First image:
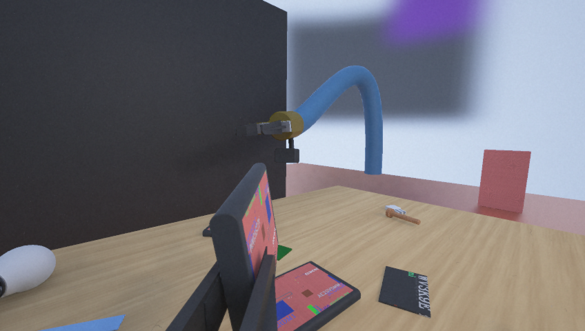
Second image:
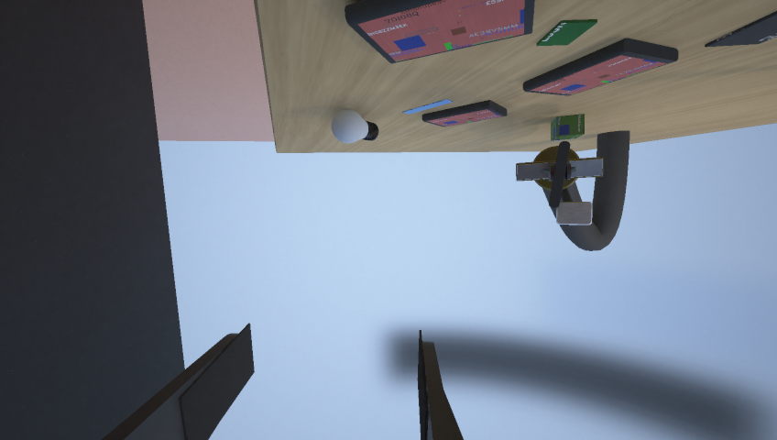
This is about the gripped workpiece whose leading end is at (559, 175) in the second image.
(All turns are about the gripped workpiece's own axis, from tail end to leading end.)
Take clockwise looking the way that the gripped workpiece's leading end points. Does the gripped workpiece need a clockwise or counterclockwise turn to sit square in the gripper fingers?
clockwise
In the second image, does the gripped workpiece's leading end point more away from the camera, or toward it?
toward
